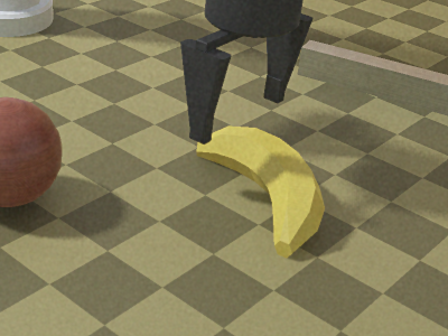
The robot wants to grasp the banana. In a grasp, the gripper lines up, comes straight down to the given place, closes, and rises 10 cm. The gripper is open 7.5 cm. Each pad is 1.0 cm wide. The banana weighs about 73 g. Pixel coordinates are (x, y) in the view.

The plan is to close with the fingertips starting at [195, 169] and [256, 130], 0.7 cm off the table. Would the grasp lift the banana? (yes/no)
yes
